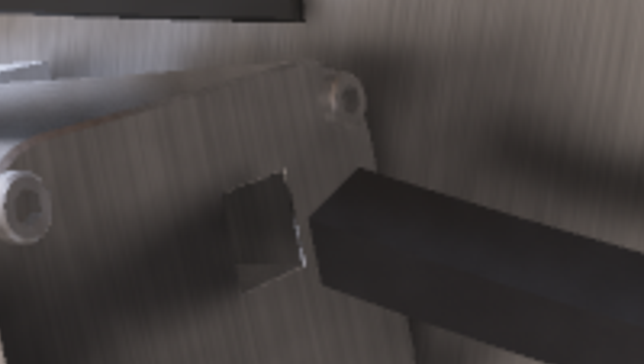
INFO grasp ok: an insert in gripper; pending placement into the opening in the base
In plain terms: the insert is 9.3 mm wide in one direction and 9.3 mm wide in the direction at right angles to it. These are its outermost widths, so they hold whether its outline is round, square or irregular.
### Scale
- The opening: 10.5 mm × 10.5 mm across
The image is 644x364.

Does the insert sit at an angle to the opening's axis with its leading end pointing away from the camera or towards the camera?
towards
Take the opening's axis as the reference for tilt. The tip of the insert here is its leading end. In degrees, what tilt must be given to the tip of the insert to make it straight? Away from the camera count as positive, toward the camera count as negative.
+5°
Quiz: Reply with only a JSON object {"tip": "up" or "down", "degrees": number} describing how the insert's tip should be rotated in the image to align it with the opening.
{"tip": "down", "degrees": 18}
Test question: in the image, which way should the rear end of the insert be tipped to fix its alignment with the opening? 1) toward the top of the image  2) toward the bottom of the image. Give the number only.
1
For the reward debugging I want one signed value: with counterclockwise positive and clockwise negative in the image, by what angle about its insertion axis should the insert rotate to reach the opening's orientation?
-21°
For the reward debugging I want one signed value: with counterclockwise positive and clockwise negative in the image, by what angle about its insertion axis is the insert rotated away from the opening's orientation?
21°
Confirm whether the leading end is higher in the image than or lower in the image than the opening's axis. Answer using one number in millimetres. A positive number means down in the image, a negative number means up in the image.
0
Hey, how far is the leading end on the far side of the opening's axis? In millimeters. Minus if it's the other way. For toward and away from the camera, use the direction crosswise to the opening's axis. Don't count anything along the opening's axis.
6
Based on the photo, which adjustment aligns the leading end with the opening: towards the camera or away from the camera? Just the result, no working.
towards
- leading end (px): (339, 226)
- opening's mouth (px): (264, 231)
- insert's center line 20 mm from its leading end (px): (507, 281)
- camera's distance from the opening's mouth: 16.2 cm
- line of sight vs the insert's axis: 60°
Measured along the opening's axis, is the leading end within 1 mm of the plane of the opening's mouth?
no
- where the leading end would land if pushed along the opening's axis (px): (298, 226)
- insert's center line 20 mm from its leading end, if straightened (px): (503, 221)
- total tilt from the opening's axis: 18°
